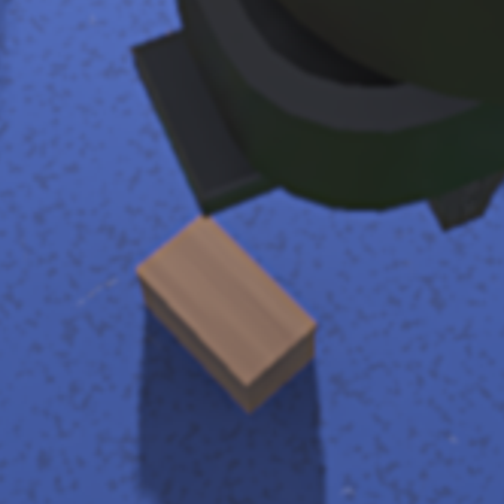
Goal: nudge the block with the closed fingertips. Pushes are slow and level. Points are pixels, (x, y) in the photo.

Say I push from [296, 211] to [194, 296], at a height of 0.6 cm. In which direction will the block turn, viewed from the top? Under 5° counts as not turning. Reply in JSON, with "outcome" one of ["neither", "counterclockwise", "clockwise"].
{"outcome": "counterclockwise"}
